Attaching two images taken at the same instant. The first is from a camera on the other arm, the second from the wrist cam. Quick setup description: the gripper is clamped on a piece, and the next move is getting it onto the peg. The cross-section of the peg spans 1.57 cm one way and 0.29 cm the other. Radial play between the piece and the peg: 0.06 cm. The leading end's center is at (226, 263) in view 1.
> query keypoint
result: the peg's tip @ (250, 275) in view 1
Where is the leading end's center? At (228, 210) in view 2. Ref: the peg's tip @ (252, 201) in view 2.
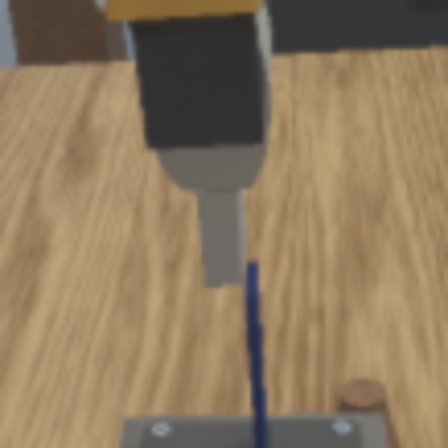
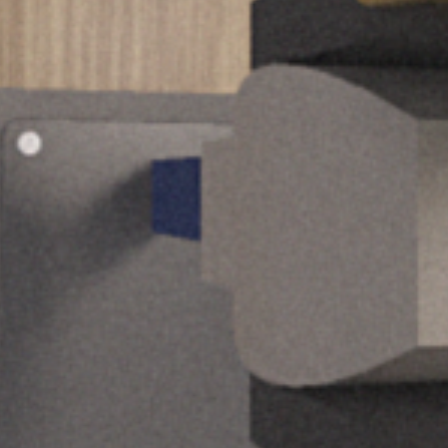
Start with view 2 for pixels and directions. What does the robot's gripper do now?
Shift the piece 1.6 mm toward the top of the picture and 5.5 mm away from the viewer. Then slide it straight on.
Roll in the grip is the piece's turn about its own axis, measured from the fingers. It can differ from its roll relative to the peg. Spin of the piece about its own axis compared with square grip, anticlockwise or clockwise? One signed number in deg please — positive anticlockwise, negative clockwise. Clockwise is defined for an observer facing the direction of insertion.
0
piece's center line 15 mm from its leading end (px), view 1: (221, 207)
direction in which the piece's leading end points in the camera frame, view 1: [0.08, 0.88, 0.47]
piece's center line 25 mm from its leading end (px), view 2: (292, 215)
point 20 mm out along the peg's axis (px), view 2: (303, 204)
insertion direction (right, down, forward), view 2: [-0.17, 0.00, 0.98]
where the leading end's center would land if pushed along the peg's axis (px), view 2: (218, 209)
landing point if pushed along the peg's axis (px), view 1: (227, 279)
